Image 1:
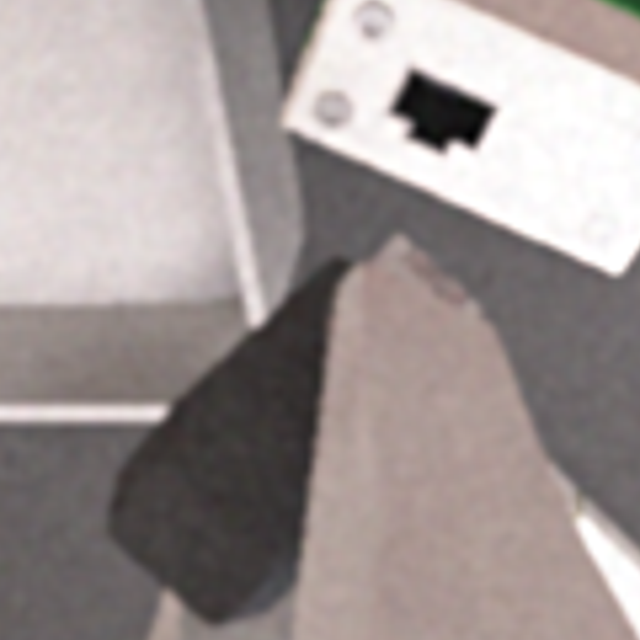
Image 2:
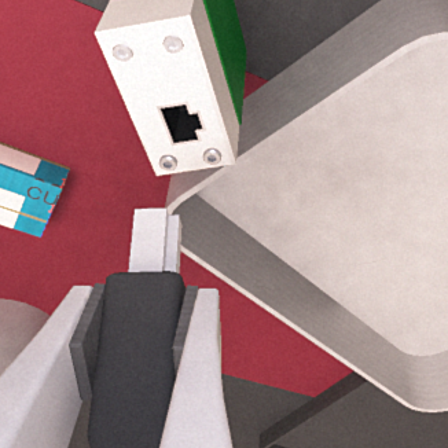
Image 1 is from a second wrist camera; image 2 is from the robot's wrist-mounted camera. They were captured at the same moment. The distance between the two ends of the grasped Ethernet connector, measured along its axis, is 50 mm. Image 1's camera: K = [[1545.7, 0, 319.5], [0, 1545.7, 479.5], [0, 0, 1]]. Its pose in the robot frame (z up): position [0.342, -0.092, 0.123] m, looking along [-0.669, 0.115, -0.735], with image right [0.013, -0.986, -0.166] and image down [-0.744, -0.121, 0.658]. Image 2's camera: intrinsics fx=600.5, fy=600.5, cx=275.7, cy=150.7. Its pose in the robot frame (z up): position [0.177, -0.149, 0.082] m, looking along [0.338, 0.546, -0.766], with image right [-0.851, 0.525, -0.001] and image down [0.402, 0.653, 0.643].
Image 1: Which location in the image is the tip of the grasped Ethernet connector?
(424,291)
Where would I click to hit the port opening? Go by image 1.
(444,109)
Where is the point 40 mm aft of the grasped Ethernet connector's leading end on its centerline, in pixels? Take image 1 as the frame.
(244,487)
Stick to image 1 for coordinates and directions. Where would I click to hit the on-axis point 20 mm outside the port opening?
(424,196)
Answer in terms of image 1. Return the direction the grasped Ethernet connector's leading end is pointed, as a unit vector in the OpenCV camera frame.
[0.43, -0.50, 0.75]
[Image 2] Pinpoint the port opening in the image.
(179,124)
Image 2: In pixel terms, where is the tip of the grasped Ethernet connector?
(155,220)
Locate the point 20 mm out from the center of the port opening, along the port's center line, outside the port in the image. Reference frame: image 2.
(169,174)
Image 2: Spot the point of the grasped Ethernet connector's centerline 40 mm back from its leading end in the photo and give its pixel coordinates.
(139,418)
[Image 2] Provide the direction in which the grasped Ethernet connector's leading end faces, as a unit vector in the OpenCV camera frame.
[-0.04, -0.84, 0.54]
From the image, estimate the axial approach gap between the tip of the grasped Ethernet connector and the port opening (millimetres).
37.1 mm
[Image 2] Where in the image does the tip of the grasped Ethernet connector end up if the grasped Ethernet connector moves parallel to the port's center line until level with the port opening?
(177,118)
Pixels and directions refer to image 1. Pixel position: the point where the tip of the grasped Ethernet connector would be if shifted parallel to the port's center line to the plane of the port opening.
(460,116)
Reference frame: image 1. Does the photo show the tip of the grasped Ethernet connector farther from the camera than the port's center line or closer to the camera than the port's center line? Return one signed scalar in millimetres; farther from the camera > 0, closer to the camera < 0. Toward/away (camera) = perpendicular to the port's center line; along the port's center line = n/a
0.4
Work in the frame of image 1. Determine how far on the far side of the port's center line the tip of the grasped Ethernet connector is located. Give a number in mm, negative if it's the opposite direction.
0.4
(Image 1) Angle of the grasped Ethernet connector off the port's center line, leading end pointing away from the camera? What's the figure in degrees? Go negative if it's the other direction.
5
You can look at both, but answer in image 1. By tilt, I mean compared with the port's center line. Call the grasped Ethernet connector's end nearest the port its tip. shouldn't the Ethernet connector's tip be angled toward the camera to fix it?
yes
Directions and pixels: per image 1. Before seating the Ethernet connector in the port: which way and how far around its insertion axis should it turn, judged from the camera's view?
counterclockwise 11°
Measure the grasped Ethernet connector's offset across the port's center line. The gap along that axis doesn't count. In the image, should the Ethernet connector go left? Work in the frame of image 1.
Yes
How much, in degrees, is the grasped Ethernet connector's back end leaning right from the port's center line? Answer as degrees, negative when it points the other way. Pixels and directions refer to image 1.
-17
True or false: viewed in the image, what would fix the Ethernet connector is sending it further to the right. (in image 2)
True
